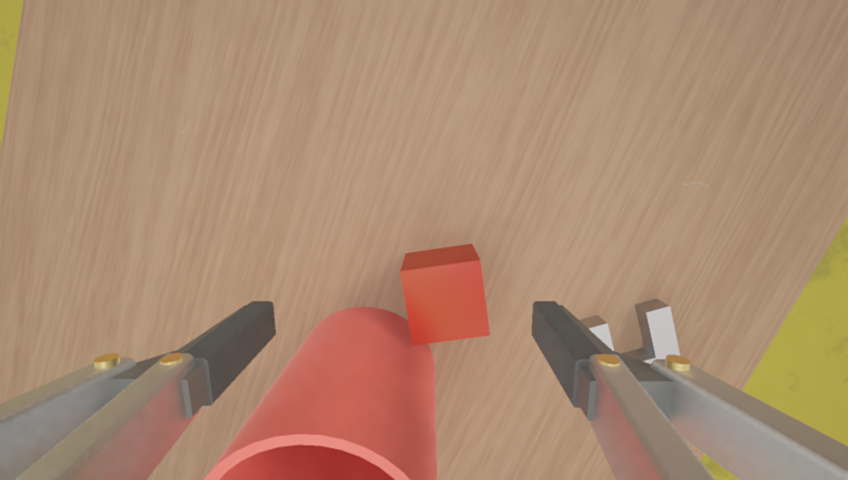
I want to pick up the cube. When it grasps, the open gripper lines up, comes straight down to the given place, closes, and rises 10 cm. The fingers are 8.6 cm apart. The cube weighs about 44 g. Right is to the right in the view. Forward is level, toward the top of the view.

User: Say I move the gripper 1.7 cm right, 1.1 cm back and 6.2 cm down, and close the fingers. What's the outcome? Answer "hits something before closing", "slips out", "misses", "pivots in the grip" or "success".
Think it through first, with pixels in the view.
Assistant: Open fingertips: [360, 289] and [533, 289]
Their height above the table: 2.1 cm
Way in: clear.
The fingers overlap it by 1.5 cm from their tips.
Width at the pads: 3.7 cm
Once gripped, the pads press on it about 5° from head-on.
Weight: about 44 g
Center of mass: [444, 291], 0.2 cm horizontally from the middle of where it's gripped
The pads can hold that.
Answer: success

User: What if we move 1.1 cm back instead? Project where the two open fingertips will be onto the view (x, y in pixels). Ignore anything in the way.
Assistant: [277, 347] and [529, 347]

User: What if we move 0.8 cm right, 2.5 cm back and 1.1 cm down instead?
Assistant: [311, 369] and [540, 370]

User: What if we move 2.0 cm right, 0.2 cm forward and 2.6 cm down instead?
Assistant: [350, 288] and [565, 288]

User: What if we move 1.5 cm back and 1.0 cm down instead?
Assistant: [289, 346] and [522, 347]
